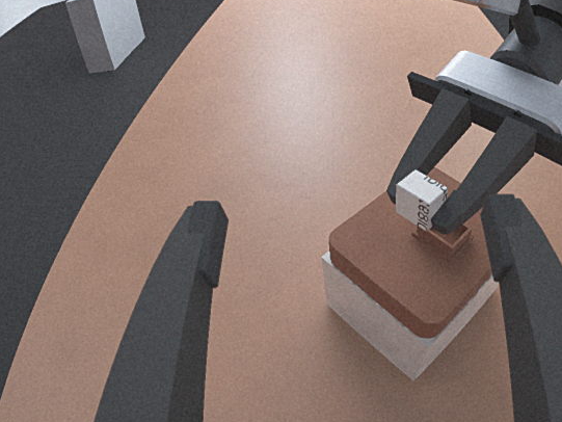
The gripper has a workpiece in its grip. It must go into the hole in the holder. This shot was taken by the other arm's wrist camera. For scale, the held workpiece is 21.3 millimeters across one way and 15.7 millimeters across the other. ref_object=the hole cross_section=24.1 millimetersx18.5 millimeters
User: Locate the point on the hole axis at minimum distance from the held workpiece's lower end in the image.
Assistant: (454, 191)
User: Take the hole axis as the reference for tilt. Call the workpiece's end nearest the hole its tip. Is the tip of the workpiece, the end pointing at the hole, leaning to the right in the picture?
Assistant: Yes
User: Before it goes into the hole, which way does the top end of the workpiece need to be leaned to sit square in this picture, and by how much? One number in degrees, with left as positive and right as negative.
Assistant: -4°
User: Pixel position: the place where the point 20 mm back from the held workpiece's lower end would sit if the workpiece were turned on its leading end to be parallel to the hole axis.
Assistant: (424, 187)
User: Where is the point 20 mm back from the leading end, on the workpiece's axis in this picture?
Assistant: (422, 187)
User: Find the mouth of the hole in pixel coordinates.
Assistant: (445, 226)
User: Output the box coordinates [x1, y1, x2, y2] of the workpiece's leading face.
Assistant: [396, 198, 442, 231]
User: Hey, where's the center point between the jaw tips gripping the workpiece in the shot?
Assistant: (415, 213)
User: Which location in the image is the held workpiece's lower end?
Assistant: (419, 213)
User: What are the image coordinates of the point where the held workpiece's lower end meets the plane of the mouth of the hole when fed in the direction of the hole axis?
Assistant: (413, 248)
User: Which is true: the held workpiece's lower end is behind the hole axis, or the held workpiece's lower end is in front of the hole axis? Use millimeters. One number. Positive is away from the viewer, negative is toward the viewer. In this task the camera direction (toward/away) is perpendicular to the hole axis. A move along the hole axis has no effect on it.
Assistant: -22.8
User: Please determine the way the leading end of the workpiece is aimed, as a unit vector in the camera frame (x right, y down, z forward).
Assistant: [0.07, 0.74, 0.67]
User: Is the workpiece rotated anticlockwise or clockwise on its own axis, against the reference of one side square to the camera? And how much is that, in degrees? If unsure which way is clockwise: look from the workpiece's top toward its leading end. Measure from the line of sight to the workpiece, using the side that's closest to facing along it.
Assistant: Clockwise, 35 deg
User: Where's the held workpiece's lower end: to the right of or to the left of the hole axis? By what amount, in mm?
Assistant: Left, 16.3 mm
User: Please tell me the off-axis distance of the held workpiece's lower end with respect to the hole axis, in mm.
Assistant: 28.0 mm
